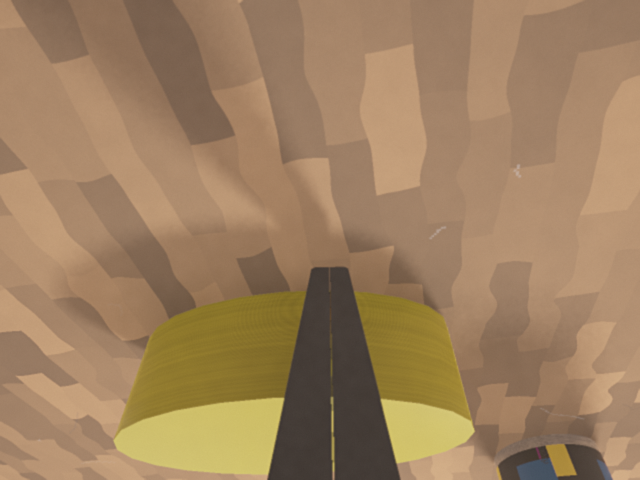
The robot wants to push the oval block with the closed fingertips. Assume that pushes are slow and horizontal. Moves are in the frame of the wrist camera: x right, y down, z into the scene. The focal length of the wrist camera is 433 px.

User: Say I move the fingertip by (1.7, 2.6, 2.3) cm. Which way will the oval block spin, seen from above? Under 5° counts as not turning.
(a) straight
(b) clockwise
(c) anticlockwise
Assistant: b

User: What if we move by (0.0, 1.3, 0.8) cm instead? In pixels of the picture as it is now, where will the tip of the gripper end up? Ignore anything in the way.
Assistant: (329, 315)
